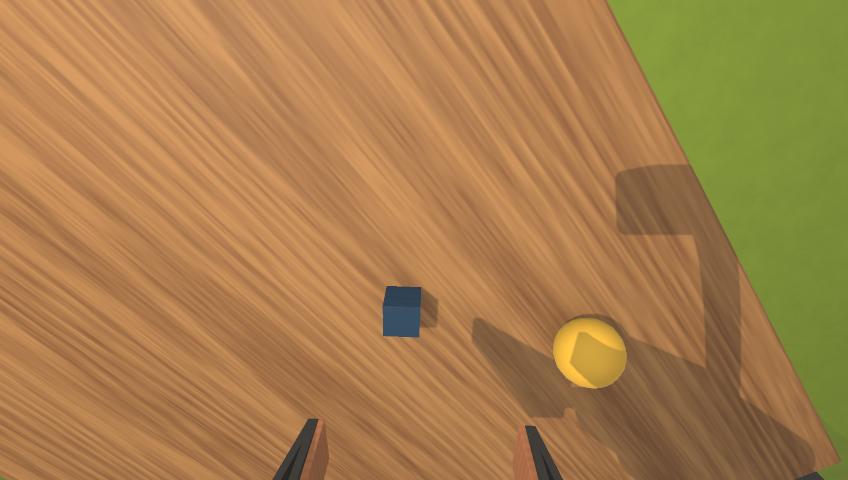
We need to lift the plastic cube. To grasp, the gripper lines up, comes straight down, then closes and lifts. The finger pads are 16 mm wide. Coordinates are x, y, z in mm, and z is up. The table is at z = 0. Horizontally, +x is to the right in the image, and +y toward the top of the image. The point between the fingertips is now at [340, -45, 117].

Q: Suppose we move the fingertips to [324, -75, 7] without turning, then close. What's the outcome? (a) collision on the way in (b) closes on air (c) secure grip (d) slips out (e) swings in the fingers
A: c
